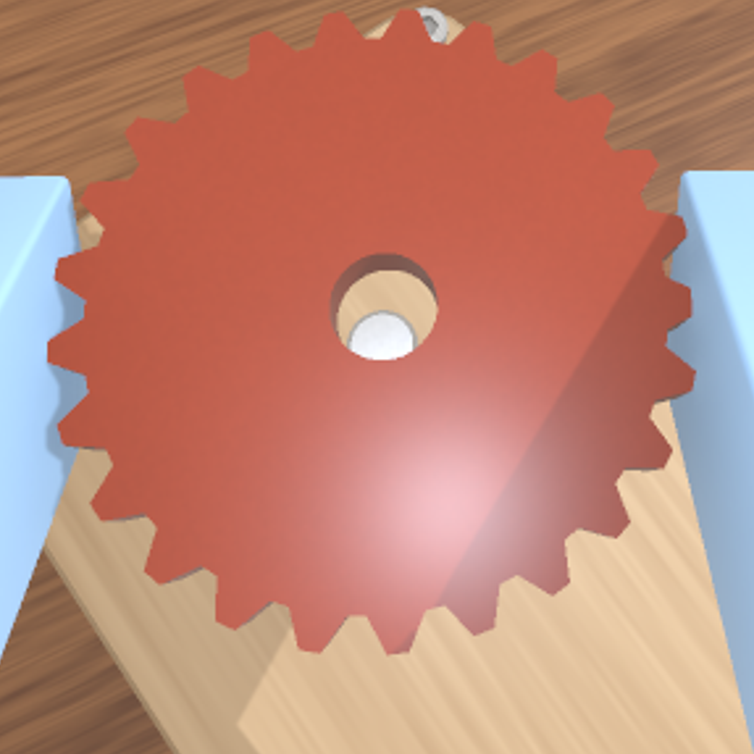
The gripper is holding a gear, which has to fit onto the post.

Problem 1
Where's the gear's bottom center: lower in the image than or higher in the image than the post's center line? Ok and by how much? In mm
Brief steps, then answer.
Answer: Bottom at (388, 319), post at (382, 345)
Gap along the axis ≈ 36.9 mm
Pushed straight on, it lands at (402, 364)
Its miss has a component of 19.1 px down in the image
Scale that way ≈ 8.39 px/mm
Offset = 19.1 / 8.39 = 2.3 mm
=> 2.3 mm lower
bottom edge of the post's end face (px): (380, 376)
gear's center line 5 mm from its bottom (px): (385, 311)
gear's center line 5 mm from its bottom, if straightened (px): (385, 311)
